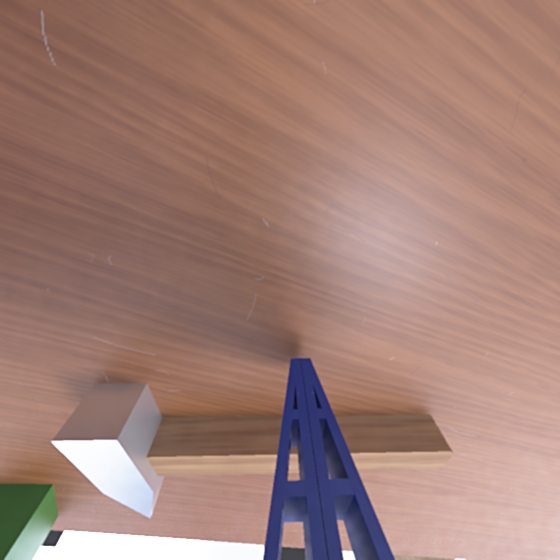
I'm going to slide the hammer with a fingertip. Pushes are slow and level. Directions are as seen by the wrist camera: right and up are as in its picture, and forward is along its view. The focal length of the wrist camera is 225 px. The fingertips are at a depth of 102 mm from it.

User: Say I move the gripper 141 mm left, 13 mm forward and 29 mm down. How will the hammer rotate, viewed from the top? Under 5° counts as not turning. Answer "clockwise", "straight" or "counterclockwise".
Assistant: counterclockwise

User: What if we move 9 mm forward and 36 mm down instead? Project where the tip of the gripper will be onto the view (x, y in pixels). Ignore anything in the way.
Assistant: (298, 437)

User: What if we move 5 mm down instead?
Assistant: (299, 381)

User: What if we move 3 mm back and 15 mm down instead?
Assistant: (300, 406)

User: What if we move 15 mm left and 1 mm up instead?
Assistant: (265, 368)
